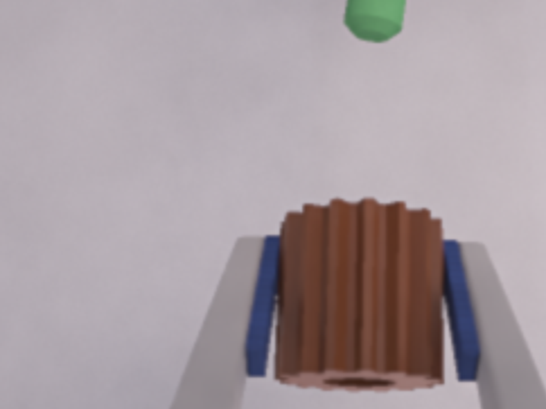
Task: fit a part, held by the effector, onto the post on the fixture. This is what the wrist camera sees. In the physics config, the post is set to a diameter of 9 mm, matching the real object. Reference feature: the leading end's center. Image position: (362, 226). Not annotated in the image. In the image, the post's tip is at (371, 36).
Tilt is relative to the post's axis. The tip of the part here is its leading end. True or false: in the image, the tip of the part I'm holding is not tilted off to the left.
False
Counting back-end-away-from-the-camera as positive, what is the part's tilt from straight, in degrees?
-14 degrees
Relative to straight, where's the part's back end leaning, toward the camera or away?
It's leaning toward the camera.
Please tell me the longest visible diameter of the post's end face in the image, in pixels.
36
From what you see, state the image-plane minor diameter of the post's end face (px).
12
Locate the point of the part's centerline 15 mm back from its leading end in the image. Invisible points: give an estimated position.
(360, 328)
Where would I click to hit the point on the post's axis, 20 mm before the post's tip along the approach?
(351, 164)
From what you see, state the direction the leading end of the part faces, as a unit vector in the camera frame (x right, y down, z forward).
[0.02, -0.97, 0.25]
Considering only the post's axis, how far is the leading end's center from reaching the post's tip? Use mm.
28.8 mm
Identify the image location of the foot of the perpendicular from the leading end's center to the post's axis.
(343, 223)
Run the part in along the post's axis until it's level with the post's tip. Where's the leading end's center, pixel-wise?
(389, 38)
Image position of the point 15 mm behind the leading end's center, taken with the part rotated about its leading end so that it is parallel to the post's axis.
(347, 329)
